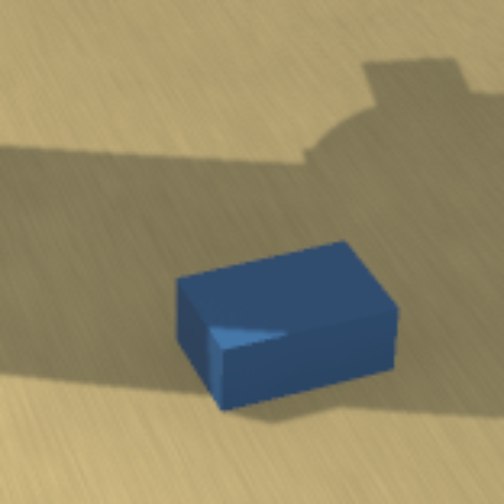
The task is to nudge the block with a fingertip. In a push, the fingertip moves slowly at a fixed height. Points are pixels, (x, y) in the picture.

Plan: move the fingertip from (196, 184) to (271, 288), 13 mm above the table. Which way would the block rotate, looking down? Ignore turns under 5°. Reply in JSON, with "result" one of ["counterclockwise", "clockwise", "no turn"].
{"result": "no turn"}
